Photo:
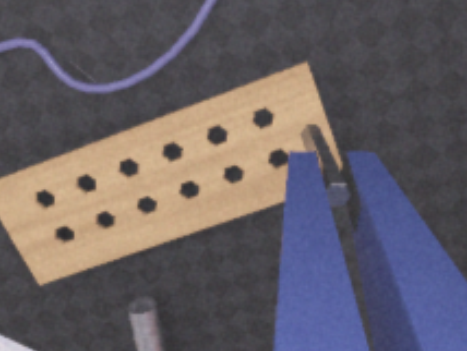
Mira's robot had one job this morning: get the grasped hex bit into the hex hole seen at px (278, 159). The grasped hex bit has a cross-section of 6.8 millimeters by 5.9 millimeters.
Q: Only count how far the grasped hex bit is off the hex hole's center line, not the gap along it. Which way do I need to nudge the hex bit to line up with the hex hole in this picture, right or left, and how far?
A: Left, 12 mm
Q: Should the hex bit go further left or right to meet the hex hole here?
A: left
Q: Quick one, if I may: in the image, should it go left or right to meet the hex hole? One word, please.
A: left
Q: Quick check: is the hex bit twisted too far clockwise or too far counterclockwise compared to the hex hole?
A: clockwise
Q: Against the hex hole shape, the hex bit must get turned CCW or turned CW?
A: CCW
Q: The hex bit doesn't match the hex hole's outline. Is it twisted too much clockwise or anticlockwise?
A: clockwise
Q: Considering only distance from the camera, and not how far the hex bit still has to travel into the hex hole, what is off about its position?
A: It is too close to the camera
